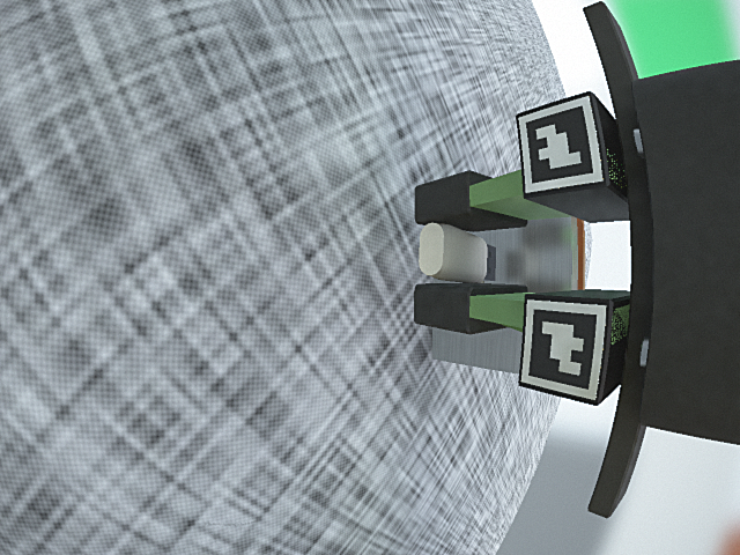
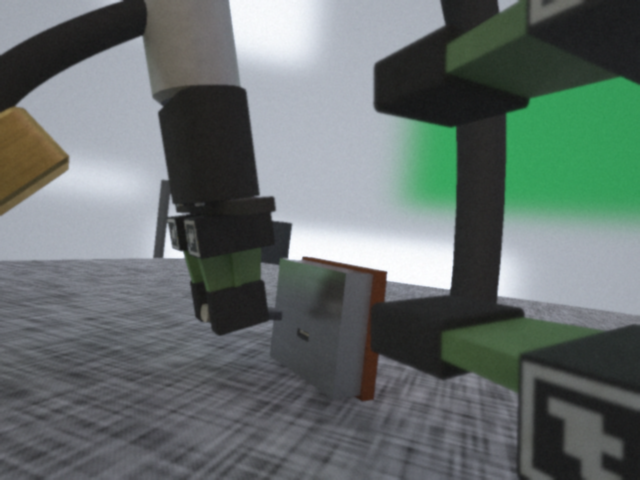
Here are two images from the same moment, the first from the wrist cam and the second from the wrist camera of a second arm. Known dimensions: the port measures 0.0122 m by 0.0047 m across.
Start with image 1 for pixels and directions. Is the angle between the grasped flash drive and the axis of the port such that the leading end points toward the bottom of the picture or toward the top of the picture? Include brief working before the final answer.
Leading end at (490, 264)
30 mm back along its center line: (448, 253)
If it were straight, that would be at (448, 261)
The difference has a component of 7.9 px toward the top of the picture
At about 3.61 px/mm, that's 7.9 / 3.61 = 2.2 mm
Its back end leans asin(2.2 / 30) = 4° that way, so its leading end points toward the bottom of the picture
So: Down

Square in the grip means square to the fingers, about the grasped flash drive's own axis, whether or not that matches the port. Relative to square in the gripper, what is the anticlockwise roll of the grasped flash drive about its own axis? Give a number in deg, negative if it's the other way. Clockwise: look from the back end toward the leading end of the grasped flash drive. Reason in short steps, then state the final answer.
Across its leading end, its midline runs from (489, 281) to (490, 247)
Square in the fingers, that would run from (489, 281) to (490, 247)
So it's rolled about 0°
So: 0

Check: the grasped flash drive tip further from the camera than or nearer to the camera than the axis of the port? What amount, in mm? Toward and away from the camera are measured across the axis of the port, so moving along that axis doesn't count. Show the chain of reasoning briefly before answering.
Image 1: leading end at (490, 264), port at (479, 288)
Image 2: leading end at (278, 313), port at (302, 334)
Let g be the gap along the axis, d the offset away from image 1's camera, and s the offset downward in image 1
s ≈ -9.1 mm
In image 1 it looks -4.7 mm out along the axis: 0.42 g + 0.9 d + 0.07 s = -4.7
In image 2 it looks 12.8 mm out along the axis: 0.86 g + 0.13 d - 0.5 s = 12.8
Solving: g = 11.1 mm, d = -9.7 mm
So: 9.7 mm nearer

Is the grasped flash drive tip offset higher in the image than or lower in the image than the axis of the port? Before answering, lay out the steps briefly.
Leading end at (490, 264), port at (479, 288)
Gap along the axis ≈ 11.0 mm
Pushed straight in, it lands at (501, 265)
Its miss has a component of 23.5 px toward the top of the picture
Scale that way ≈ 2.58 px/mm
Offset = 23.5 / 2.58 = 9.1 mm
So: Higher

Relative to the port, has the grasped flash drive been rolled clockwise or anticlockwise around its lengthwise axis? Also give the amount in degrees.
0°

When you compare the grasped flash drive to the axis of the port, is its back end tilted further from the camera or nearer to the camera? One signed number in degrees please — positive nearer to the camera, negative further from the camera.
0
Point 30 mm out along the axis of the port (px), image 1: (439, 292)
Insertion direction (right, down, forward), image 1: [0.69, -0.01, 0.73]
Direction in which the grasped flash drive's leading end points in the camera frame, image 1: [0.68, 0.06, 0.73]
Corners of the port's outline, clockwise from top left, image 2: (297, 327), (309, 333), (308, 342), (296, 336)
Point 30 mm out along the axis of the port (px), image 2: (250, 337)
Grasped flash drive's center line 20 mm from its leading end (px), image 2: (241, 313)
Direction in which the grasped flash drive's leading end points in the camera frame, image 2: [0.87, 0.09, 0.48]
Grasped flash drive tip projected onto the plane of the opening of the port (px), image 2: (296, 313)
